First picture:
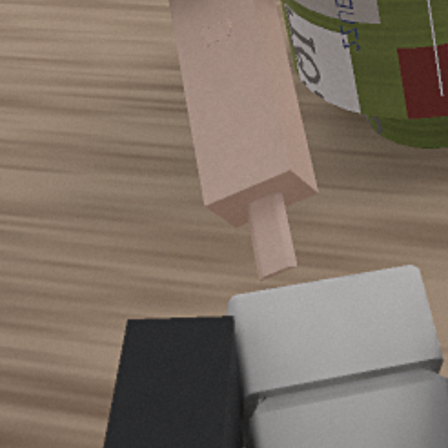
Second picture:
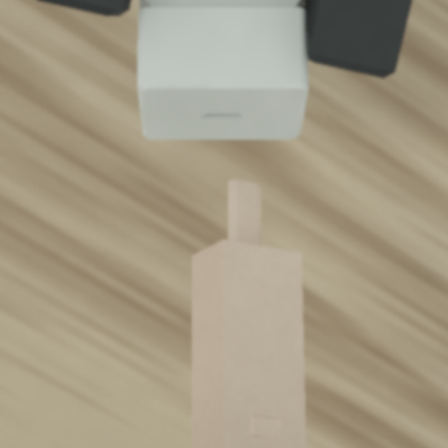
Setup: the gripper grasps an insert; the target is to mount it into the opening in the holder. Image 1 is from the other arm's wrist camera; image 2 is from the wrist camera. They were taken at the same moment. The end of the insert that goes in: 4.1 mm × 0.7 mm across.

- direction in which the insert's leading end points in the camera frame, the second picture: [-0.01, -0.95, 0.32]
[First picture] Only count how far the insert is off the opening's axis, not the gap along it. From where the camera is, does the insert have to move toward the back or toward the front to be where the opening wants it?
front
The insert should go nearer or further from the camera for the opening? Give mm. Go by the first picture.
Nearer, 4 mm.
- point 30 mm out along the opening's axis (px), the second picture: [226, 393]
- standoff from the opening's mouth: 6 mm
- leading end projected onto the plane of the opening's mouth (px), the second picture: [245, 130]
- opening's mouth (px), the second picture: [222, 115]
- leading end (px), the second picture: [246, 182]
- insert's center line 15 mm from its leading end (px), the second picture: [247, 317]
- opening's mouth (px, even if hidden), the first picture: [318, 310]
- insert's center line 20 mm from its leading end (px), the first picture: [242, 100]
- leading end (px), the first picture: [277, 272]
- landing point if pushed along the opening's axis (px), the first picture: [289, 332]
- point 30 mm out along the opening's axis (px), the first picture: [259, 44]
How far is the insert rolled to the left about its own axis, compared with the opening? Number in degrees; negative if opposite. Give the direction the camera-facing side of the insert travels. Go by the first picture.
30
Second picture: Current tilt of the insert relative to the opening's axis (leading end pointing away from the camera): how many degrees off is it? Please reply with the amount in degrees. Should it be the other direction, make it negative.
-1
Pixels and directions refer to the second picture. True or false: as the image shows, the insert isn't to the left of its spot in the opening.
True
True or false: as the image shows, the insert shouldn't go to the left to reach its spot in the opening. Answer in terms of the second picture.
False
